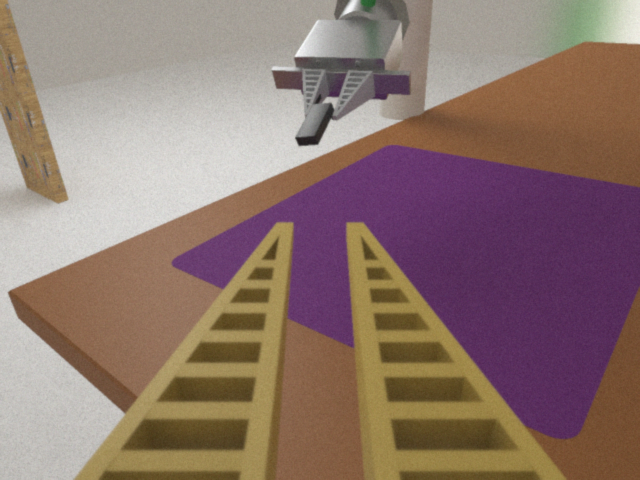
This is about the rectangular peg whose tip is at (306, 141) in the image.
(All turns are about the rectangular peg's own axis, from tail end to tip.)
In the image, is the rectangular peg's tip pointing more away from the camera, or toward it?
Toward

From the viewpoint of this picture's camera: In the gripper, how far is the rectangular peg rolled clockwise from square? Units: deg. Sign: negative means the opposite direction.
-10.3

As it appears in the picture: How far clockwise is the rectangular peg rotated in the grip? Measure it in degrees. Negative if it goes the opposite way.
-10.3
